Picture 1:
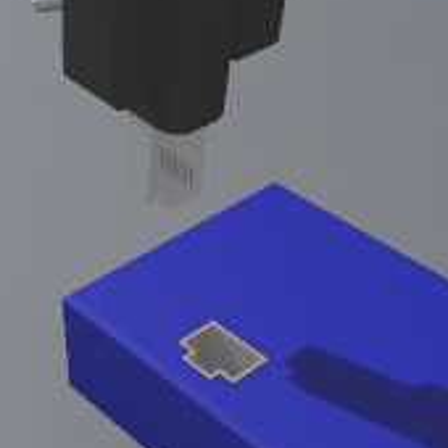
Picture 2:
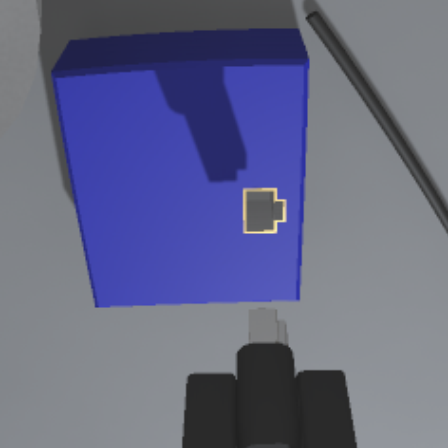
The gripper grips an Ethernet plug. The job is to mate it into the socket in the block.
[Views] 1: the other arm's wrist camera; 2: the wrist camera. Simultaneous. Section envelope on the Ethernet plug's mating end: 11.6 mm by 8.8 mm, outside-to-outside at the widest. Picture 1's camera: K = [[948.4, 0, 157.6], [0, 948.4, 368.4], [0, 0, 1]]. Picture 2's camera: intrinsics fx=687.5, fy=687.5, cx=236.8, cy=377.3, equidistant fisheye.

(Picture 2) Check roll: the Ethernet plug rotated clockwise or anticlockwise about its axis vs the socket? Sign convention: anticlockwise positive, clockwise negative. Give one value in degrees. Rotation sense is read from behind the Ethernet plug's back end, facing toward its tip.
0
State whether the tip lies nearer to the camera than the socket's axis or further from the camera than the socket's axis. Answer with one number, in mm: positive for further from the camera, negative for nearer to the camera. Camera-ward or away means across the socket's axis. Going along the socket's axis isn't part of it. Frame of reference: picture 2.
16.7
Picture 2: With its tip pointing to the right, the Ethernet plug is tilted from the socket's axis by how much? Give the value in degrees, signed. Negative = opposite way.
1
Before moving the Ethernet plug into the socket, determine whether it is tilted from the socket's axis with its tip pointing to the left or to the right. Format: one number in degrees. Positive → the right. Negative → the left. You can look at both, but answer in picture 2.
1
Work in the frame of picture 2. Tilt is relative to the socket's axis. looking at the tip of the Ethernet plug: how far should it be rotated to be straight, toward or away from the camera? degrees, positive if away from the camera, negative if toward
-4°
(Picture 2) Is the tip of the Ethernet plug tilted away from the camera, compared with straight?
Yes
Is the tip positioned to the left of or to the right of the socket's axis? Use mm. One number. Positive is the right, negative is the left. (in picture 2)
-1.6
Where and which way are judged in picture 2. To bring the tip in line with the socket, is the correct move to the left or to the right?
Right
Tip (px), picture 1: [161, 186]
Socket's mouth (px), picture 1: [222, 350]
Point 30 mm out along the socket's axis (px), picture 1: [233, 206]
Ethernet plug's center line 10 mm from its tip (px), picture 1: [165, 133]
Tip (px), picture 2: [262, 327]
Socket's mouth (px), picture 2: [260, 211]
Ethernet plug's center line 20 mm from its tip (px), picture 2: [265, 384]
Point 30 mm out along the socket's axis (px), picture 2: [266, 285]
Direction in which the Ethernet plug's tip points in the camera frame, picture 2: [0.00, -0.68, 0.74]
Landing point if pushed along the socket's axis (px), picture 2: [258, 264]
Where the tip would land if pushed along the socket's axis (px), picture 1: [160, 302]
